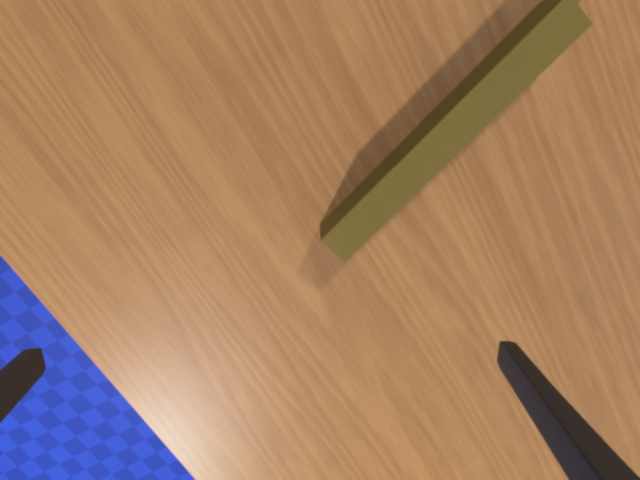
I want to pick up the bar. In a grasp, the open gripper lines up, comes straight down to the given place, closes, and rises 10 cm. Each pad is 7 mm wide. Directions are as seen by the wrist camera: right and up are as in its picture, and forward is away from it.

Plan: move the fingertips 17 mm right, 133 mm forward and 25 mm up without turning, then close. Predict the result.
A finger catches its edge, and pushes it aside.

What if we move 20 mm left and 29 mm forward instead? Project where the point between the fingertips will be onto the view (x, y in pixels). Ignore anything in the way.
(216, 330)

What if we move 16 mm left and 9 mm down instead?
(203, 392)

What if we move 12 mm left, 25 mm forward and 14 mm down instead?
(239, 384)

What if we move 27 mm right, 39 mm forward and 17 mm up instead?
(371, 271)

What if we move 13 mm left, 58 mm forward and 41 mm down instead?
(251, 430)

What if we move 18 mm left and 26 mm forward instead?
(220, 332)
